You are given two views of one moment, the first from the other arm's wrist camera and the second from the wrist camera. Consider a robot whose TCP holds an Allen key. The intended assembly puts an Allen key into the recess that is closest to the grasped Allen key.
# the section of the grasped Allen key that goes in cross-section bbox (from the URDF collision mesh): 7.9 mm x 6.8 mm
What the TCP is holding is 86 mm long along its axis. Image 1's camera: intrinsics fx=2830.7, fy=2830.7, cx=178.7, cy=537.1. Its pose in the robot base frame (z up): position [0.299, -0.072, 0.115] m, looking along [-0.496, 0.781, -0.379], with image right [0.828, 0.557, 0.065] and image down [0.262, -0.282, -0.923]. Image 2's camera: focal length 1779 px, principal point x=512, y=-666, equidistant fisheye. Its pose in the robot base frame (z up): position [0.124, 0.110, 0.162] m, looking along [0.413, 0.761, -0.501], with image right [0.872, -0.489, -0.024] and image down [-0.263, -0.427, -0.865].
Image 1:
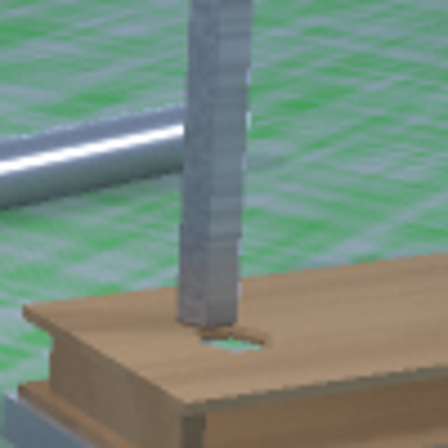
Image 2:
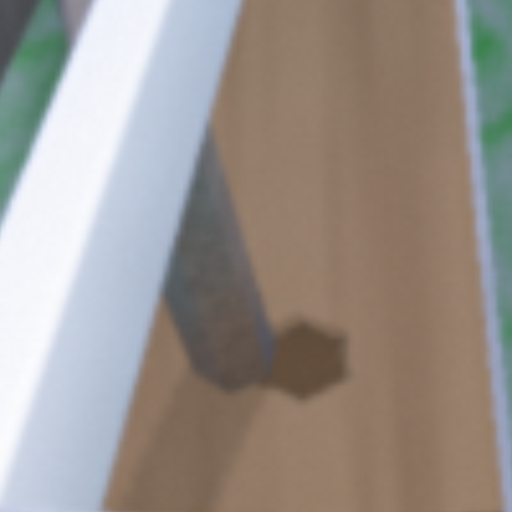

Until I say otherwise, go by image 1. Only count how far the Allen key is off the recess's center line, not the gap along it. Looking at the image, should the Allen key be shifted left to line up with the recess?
No
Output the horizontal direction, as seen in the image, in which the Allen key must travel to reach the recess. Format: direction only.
right
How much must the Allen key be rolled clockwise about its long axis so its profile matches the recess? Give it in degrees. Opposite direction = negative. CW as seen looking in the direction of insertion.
-5
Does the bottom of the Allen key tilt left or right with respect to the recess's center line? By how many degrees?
right, 1°
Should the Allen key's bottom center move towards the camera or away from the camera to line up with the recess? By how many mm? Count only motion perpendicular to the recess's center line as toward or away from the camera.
towards, 4.9 mm
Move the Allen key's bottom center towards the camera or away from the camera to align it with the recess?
towards
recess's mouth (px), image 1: x=233, y=337
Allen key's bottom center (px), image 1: x=206, y=320
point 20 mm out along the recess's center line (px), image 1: x=246, y=163
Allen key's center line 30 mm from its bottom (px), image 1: x=219, y=59
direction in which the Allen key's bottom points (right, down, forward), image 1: [-0.04, 0.92, 0.38]
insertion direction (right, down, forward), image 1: [-0.06, 0.92, 0.38]
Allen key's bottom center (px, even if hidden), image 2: x=234, y=357
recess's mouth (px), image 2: x=301, y=357
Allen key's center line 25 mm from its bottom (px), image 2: x=186, y=220
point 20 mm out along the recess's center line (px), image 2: x=272, y=246
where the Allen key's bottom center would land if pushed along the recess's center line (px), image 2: x=235, y=358
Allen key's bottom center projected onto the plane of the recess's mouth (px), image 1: x=206, y=322
